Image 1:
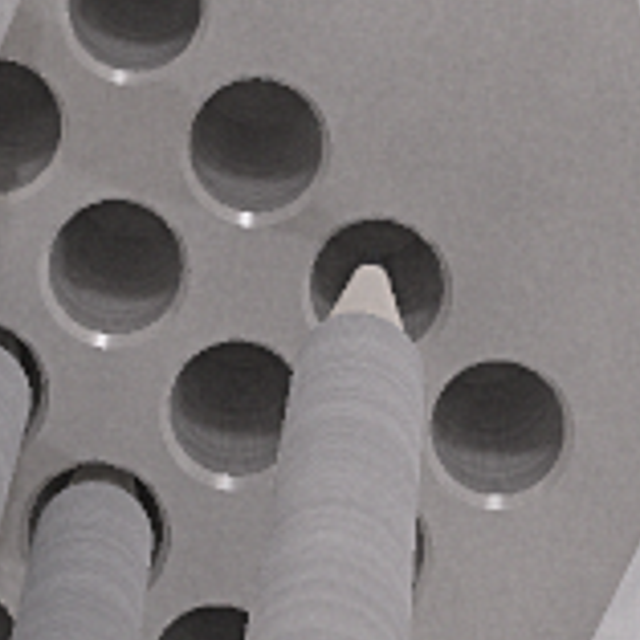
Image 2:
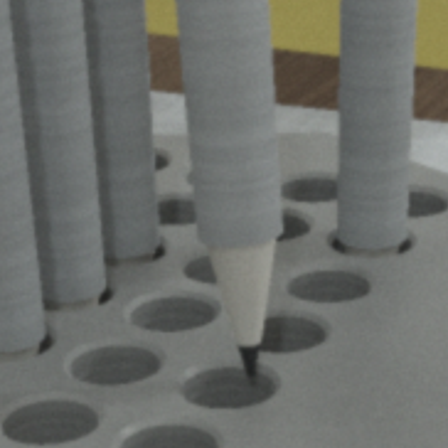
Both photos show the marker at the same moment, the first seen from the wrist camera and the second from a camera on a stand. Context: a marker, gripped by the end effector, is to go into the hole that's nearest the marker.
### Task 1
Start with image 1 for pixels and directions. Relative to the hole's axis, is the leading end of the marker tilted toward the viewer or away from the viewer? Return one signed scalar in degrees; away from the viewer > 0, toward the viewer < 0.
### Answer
-0.7

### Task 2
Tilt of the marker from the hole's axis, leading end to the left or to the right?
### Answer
right

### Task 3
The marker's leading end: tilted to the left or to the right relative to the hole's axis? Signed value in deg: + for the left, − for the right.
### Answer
-5.3

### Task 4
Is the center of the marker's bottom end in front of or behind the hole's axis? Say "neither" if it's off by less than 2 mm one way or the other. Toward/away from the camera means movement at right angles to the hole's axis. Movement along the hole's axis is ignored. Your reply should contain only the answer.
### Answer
in front
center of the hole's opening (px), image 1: (376, 291)
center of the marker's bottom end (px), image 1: (374, 254)
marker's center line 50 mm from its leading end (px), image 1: (335, 575)
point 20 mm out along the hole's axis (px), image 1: (382, 400)
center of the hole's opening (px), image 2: (228, 383)
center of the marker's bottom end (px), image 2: (251, 375)
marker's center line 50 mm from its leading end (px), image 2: (224, 37)
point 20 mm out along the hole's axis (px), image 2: (224, 260)
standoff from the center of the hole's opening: 0.2 mm
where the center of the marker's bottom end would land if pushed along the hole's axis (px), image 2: (251, 377)
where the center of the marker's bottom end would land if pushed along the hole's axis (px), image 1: (373, 253)

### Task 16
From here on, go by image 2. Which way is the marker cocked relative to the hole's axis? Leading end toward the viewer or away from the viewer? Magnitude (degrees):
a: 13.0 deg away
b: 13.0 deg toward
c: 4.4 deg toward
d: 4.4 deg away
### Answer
c

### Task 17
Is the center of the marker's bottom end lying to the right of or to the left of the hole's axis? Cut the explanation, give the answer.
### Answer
right

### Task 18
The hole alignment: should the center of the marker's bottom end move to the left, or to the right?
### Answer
left
